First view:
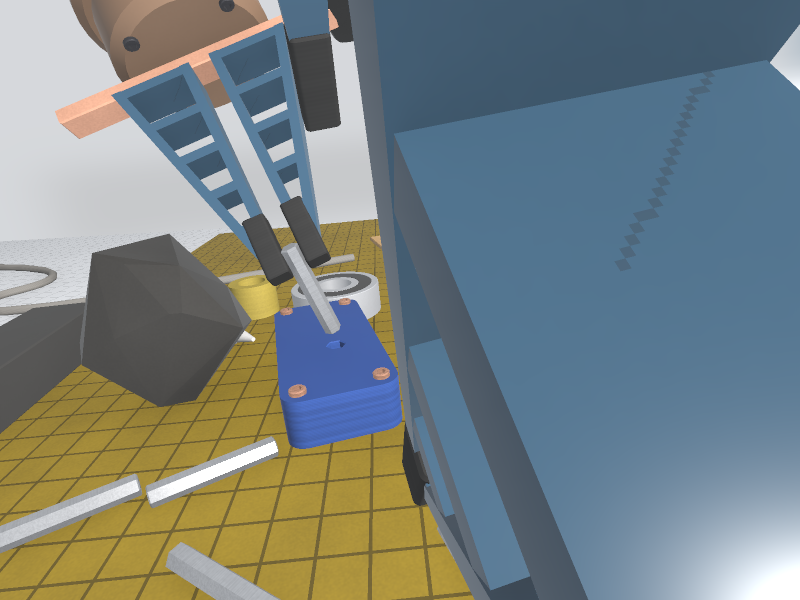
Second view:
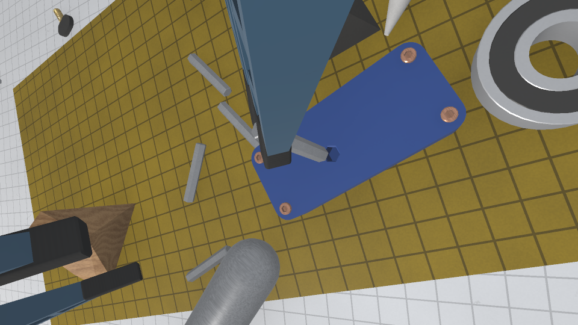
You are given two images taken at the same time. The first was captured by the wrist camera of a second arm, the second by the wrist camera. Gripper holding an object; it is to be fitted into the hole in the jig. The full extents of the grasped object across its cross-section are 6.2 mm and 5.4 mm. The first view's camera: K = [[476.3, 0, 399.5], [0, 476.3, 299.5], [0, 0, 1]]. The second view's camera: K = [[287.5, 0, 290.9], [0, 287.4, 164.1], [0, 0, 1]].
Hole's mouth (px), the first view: (336, 344)
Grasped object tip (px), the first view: (333, 329)
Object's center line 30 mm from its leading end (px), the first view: (296, 260)
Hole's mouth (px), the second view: (331, 153)
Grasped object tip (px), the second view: (322, 155)
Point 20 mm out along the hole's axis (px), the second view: (314, 151)
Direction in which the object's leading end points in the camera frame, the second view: [0.64, 0.20, 0.74]
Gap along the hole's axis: 6.7 mm
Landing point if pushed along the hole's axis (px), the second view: (327, 155)
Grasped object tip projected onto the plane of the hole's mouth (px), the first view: (336, 346)

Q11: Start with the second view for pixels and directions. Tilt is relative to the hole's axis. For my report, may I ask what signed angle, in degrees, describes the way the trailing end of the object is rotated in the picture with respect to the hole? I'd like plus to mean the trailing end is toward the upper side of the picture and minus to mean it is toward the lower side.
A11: +10.0°

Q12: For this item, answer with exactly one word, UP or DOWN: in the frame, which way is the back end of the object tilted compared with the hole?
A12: UP

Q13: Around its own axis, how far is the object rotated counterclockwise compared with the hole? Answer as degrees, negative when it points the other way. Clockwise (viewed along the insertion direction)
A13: +11.0

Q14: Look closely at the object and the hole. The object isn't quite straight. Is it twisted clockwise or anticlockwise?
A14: anticlockwise

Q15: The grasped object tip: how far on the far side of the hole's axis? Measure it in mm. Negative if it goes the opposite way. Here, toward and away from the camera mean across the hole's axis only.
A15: +1.5

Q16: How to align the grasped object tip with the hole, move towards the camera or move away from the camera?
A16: Towards

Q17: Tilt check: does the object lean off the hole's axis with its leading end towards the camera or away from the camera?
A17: Towards
